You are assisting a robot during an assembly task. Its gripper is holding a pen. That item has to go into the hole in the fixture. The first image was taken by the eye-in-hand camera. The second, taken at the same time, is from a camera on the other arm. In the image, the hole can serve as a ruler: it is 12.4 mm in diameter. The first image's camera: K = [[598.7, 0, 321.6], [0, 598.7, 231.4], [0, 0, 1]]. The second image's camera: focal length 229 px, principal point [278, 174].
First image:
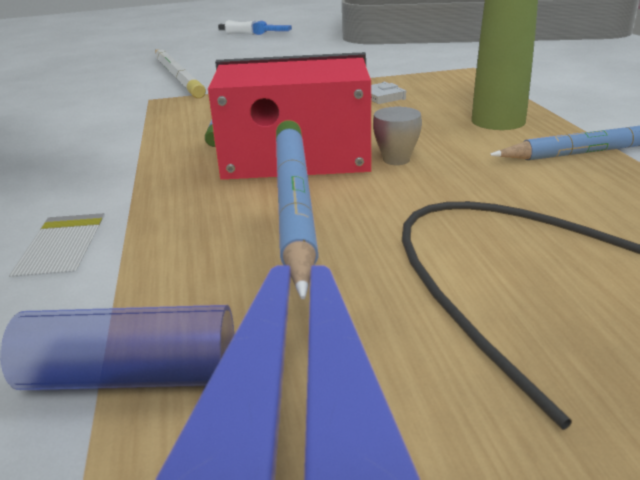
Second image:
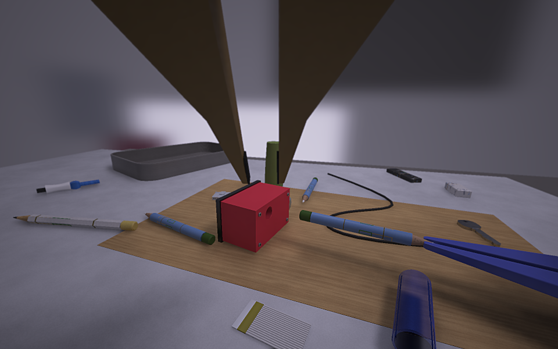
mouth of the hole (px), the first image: [264, 112]
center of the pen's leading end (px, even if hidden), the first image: [288, 131]
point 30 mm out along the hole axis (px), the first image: [260, 137]
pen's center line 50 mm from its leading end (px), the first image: [293, 185]
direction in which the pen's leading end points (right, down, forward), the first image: [-0.08, -0.48, 0.87]
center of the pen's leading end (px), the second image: [300, 214]
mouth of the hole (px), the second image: [269, 213]
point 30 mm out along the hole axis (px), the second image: [297, 220]
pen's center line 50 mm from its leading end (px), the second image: [355, 227]
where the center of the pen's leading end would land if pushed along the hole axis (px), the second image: [274, 208]
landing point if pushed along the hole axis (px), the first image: [289, 108]
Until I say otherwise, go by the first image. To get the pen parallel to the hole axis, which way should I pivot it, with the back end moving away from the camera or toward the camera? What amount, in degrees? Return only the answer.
away, 0.6 degrees
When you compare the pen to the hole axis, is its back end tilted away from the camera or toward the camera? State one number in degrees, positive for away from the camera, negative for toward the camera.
-0.6
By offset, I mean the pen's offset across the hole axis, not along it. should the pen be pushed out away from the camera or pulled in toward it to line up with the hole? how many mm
pushed out away from the camera, 3.1 mm
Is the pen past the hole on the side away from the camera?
No
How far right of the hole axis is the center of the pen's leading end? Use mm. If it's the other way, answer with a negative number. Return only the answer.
10.5
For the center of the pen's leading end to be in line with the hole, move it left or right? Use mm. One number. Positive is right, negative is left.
-10.5
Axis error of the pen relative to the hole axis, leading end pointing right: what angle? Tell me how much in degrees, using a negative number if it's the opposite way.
-2.7
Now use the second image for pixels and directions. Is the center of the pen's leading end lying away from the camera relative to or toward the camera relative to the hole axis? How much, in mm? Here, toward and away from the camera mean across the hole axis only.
away, 9.0 mm
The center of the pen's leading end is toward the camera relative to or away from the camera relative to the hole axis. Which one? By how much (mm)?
away, 9.0 mm
